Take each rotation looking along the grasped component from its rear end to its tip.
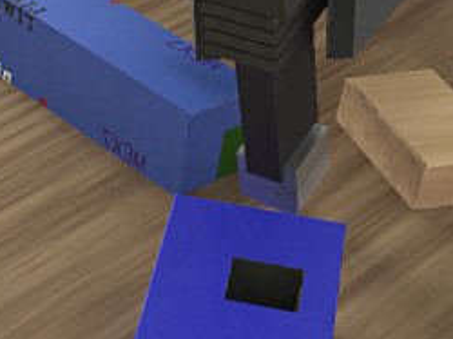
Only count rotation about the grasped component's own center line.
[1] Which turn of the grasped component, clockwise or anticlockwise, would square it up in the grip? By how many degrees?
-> 23° anticlockwise
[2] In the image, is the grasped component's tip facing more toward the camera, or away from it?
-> away
